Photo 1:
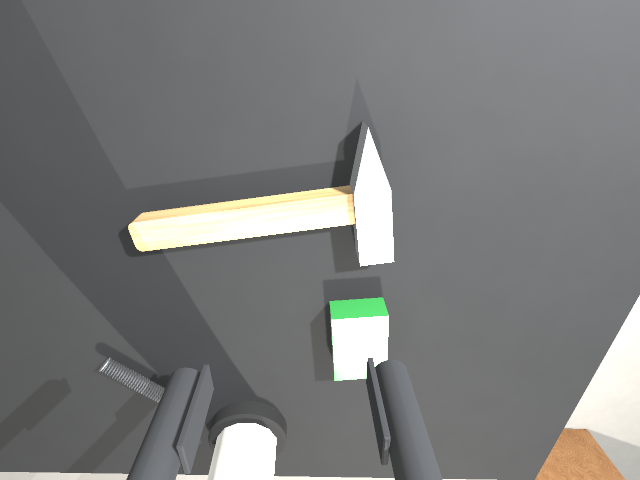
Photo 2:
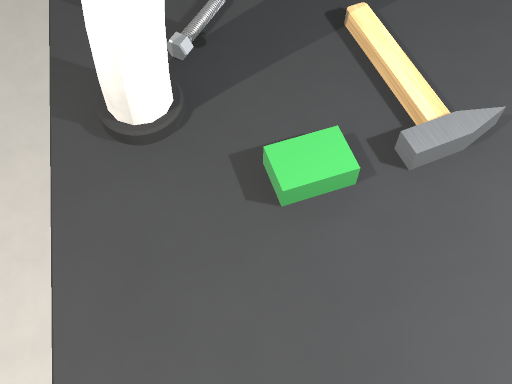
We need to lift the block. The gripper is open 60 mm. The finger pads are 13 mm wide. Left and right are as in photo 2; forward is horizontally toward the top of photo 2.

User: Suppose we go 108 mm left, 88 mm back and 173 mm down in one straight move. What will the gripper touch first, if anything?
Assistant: The block
